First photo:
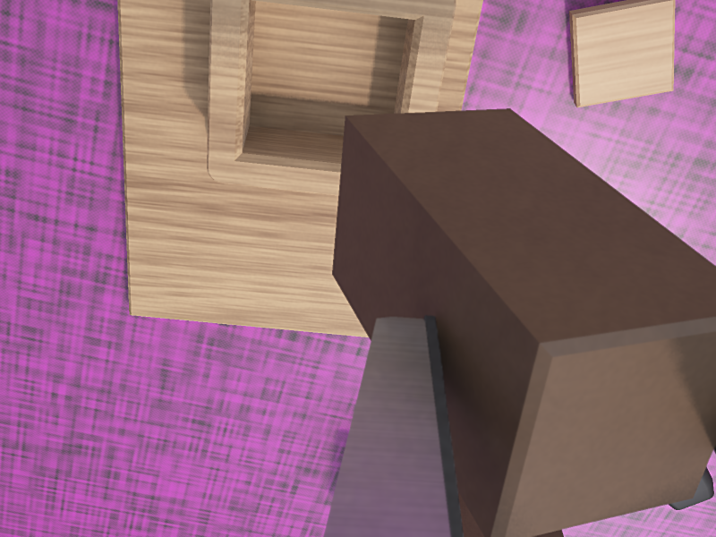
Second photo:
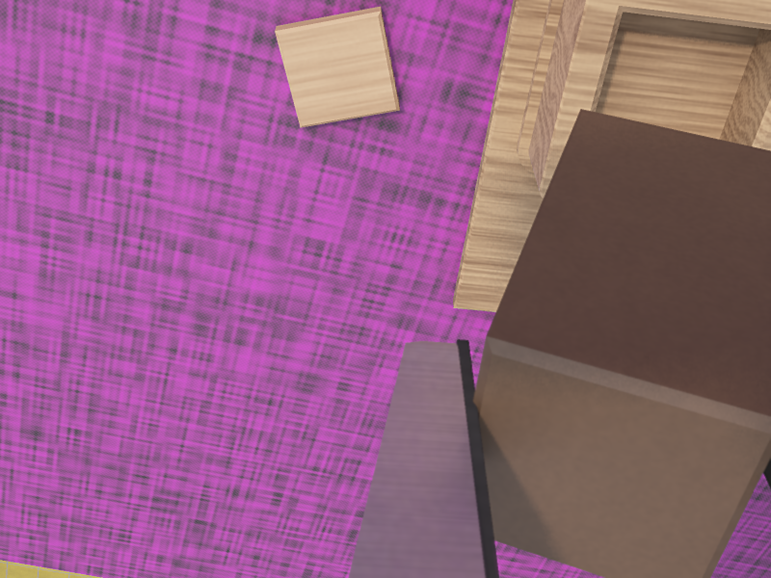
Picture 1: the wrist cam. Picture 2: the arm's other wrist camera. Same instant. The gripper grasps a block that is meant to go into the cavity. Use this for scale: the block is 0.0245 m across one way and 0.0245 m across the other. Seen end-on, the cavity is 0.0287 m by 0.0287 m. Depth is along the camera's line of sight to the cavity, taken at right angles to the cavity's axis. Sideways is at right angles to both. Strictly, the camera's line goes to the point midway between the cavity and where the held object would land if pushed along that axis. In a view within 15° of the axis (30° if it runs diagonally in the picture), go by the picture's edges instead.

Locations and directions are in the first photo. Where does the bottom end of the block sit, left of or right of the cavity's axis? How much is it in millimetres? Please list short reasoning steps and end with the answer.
Leading end at (416, 190), cavity at (324, 91)
Gap along the axis ≈ 36.1 mm
Pushed straight in, it lands at (404, 98)
Its miss has a component of 79.6 px right
Scale that way ≈ 5.55 px/mm
Offset = 79.6 / 5.55 = 14.3 mm
Answer: right, 14.3 mm
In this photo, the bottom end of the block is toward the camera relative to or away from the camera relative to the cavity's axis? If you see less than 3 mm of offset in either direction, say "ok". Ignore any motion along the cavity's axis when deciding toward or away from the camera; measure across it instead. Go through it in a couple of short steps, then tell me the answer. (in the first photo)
The first photo: leading end at (416, 190), cavity at (324, 91)
The second photo: leading end at (651, 210), cavity at (684, 108)
Let g be the gap along the axis, d the offset away from the first photo's camera, and s the offset to the right in the first photo
s ≈ 14.4 mm
In the first photo it looks 12.5 mm out along the axis: 0.35 g + 0.93 d - 0.13 s = 12.5
In the second photo it looks 9.0 mm out along the axis: 0.49 g - 0.69 d - 0.53 s = 9.0
Solving: g = 36.4 mm, d = 1.8 mm
Answer: ok
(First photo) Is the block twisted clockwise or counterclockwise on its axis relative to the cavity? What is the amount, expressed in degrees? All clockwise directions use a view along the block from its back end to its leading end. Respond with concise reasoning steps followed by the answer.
Across its leading end, its midline runs from (342, 195) to (486, 184)
Matched to the cavity, that would run from (342, 193) to (486, 186)
So it's rolled about 2° counterclockwise
Answer: counterclockwise, 2°
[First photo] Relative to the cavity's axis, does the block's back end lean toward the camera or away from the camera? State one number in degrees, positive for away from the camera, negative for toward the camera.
1
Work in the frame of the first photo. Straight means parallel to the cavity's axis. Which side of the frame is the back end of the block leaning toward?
Right
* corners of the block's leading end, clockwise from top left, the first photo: (349, 119), (500, 112), (474, 250), (336, 264)
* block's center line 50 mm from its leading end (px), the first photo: (617, 420)
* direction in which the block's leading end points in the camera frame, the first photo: [-0.33, -0.52, 0.79]
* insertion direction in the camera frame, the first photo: [0.00, -0.54, 0.84]
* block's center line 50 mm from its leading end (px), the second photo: (599, 468)
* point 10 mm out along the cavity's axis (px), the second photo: (701, 134)
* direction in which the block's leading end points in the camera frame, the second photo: [0.33, -0.54, 0.78]
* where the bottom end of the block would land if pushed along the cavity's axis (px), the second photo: (599, 101)
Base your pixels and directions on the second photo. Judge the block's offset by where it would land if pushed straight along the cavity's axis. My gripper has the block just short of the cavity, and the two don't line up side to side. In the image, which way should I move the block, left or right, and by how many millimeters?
Right, 11.1 mm
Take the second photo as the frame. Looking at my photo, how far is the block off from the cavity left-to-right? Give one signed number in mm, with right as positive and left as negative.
-11.1 mm
